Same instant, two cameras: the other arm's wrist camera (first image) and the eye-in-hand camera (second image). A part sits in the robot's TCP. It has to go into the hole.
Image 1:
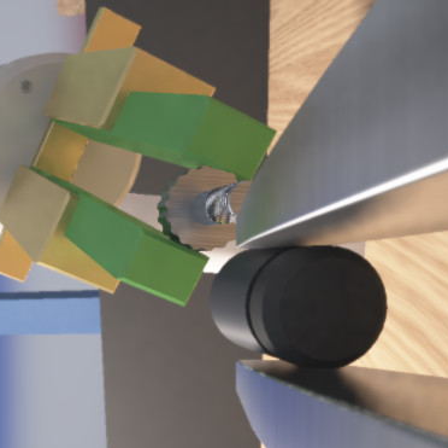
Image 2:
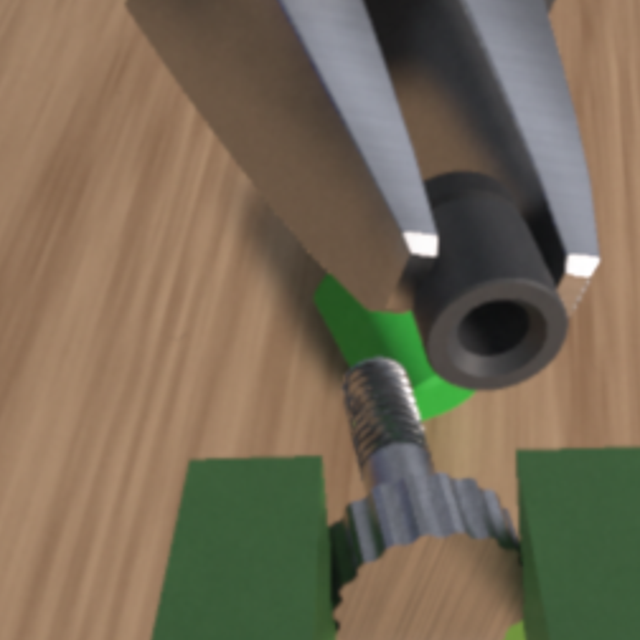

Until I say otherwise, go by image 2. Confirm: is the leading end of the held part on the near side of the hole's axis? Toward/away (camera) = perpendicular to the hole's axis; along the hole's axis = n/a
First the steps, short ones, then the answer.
Image 2: tip at [373, 382], hole at [497, 338]
Image 1: tip at [247, 200], hole at [260, 298]
Let g be the gap along the axis, d the offset away from image 2's camera, and s the offset to the right in image 2
s ≈ -15.7 mm
In image 2 it looks -0.2 mm out along the axis: 0.72 g + 0.69 d + 0.04 s = -0.2
In image 1 it looks 5.3 mm out along the axis: 0.4 g - 0.82 d + 0.41 s = 5.3
Solving: g = 9.8 mm, d = -9.6 mm
So: yes
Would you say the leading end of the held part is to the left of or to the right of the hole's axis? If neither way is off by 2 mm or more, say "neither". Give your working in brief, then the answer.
Tip at [373, 382], hole at [497, 338]
Gap along the axis ≈ 9.8 mm
Pushed straight in, it lands at [357, 323]
Its miss has a component of 128.1 px left
Scale that way ≈ 8.18 px/mm
Offset = 128.1 / 8.18 = 15.7 mm
So: left
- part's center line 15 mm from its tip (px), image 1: [218, 206]
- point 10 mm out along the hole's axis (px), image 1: [238, 295]
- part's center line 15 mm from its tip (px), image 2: [402, 488]
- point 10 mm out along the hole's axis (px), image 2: [521, 398]
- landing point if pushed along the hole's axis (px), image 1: [270, 195]
